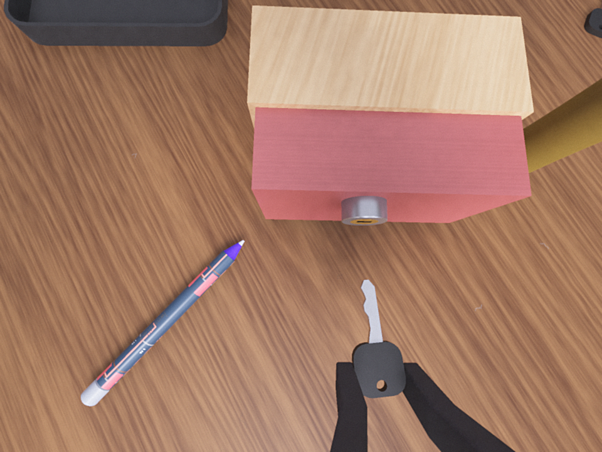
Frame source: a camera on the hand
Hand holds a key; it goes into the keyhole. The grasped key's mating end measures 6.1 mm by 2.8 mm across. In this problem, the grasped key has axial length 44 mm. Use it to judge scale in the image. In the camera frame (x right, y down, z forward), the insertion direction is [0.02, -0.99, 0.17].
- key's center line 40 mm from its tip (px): (380, 383)
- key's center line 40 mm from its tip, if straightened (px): (367, 382)
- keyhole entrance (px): (364, 221)
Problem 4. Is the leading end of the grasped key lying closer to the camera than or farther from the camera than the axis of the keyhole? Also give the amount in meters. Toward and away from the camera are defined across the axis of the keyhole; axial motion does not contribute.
Can't tell exactly from this view: probably between 0.0020 m closer and 0.0090 m farther. I'd look again from closer, or from another side.
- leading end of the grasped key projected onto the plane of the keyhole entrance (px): (364, 221)
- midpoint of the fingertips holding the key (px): (376, 376)
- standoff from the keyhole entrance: 0.0252 m
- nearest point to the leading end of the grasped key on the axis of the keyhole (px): (365, 280)
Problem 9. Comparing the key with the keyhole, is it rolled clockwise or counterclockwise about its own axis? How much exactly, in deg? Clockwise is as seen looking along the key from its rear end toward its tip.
Hard to tell from this view: somewhere between 18 deg clockwise and 15 deg counterclockwise. I'd look again from closer, or from another side.
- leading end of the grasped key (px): (365, 280)
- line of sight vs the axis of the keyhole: 79 deg
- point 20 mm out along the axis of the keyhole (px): (365, 267)
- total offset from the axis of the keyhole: 0.0001 m
